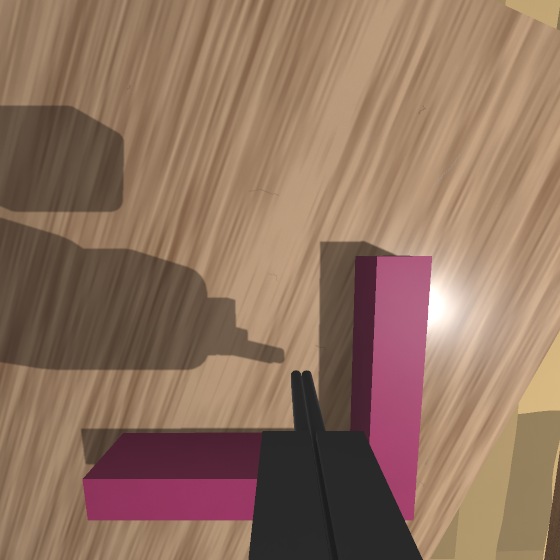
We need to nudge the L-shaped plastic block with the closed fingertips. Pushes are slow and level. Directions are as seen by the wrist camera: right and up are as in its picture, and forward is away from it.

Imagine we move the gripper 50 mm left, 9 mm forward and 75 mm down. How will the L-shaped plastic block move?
It slides, and turns counterclockwise by about 15° (seen from above).

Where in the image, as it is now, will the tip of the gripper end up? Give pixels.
(211, 502)

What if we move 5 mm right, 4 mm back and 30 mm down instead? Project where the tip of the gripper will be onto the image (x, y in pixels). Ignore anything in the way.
(312, 439)

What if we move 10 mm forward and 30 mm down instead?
(299, 422)

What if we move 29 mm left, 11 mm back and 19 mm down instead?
(241, 428)
